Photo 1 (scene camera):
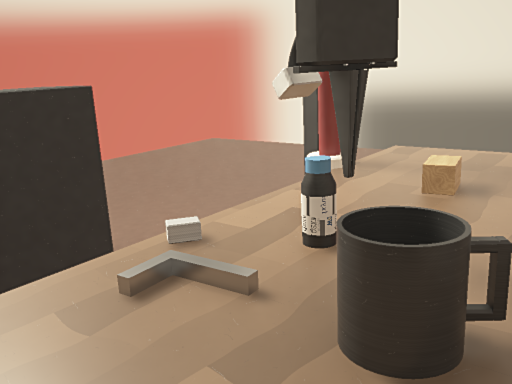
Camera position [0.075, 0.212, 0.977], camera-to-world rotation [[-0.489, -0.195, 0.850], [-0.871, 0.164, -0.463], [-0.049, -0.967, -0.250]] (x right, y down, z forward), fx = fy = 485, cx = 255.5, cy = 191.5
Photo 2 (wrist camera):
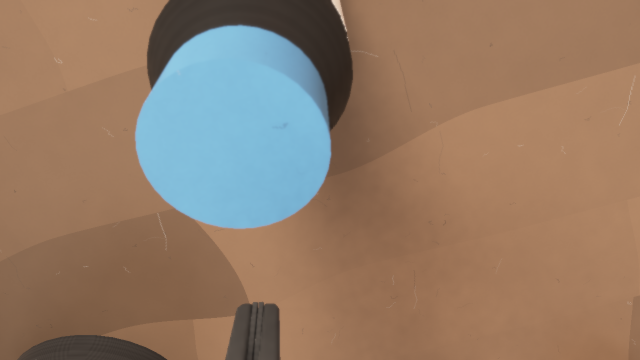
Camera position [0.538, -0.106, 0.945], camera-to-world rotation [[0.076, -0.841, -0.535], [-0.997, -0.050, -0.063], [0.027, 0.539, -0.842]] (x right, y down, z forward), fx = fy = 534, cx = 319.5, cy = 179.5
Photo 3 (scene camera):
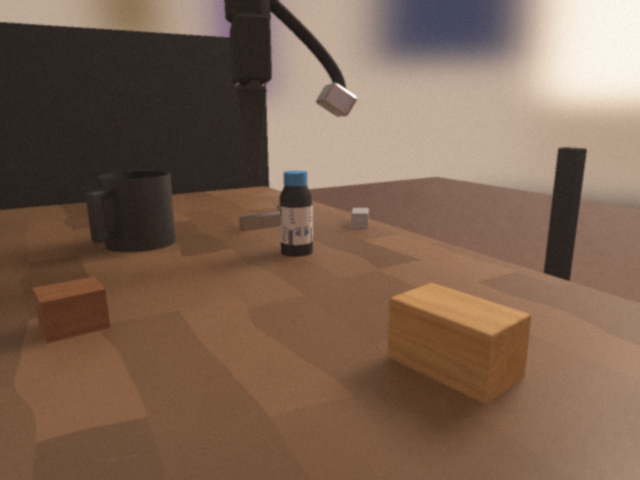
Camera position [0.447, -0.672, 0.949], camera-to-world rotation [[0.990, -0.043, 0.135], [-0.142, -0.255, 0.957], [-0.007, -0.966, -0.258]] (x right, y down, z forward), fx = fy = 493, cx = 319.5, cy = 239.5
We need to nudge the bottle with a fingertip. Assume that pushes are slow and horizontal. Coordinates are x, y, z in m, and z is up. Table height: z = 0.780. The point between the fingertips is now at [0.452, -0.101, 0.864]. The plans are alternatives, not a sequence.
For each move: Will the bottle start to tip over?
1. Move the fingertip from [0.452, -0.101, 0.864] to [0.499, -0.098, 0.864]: Yes
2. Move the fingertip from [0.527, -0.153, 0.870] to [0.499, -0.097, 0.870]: Yes
